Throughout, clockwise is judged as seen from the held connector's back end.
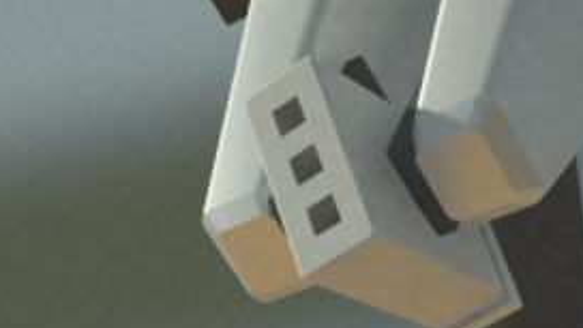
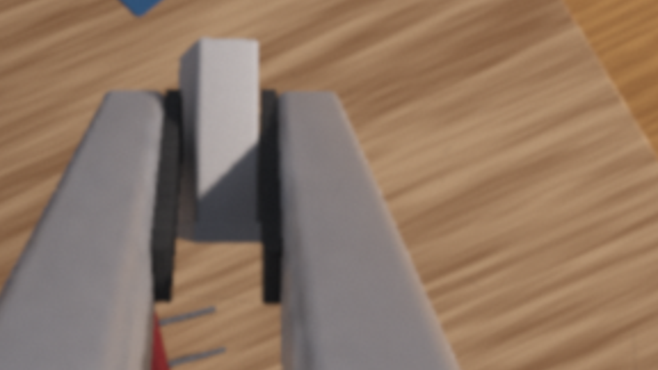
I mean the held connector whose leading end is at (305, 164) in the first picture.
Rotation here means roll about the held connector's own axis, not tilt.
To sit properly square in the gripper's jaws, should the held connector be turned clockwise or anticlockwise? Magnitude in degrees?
Anticlockwise, 10.7 degrees
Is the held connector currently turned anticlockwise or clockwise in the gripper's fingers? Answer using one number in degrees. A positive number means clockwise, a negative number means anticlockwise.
+10.7
